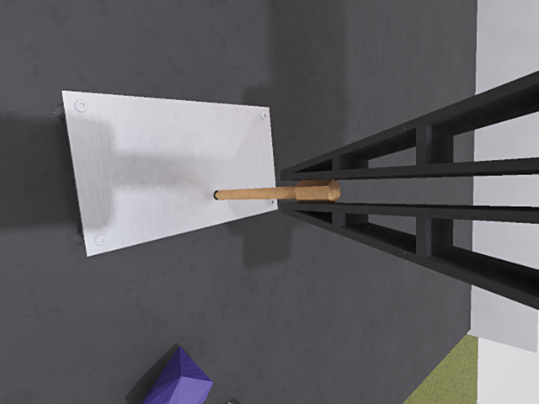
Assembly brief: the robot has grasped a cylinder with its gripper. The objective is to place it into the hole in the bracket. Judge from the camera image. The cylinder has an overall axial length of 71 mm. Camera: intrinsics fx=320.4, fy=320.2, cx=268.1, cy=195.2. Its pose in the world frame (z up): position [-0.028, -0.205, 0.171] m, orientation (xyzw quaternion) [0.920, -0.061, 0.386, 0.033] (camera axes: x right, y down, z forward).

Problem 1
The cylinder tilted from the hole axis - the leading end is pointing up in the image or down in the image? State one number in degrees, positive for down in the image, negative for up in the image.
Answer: +2
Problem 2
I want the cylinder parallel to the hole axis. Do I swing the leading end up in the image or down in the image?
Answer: Up
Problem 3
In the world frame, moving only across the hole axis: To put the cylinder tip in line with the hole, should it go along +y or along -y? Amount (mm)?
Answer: 0.3 mm -y
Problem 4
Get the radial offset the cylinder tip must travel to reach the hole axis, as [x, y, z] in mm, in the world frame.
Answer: [1.7, -0.3, 0.0]
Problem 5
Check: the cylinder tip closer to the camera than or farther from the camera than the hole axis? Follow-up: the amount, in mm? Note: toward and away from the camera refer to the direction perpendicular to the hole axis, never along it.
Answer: 1.8 mm closer
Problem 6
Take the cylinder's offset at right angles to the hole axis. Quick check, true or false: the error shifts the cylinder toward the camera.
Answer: True
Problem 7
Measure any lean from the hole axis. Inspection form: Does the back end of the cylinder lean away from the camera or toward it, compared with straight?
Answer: The back end leans 2° away from the camera.
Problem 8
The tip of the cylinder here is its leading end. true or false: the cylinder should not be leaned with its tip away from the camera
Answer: false
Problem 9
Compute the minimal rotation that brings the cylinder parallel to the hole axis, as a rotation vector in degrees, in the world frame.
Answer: [2, -2, 0]
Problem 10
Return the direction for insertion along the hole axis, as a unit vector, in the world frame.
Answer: [0.00, 0.00, -1.00]
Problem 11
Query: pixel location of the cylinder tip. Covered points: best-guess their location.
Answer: (217, 195)
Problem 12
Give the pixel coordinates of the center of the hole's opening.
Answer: (217, 195)
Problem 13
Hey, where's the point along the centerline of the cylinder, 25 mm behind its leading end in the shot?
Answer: (250, 194)
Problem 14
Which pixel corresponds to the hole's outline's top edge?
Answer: (217, 190)
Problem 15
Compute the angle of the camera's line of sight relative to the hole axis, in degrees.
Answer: 36
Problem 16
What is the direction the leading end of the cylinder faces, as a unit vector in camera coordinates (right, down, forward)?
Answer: [-0.74, 0.02, 0.67]
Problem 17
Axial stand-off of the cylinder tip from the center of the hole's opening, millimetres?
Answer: 2.0 mm
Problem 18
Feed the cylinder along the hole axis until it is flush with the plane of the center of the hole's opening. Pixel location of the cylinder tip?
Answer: (214, 195)
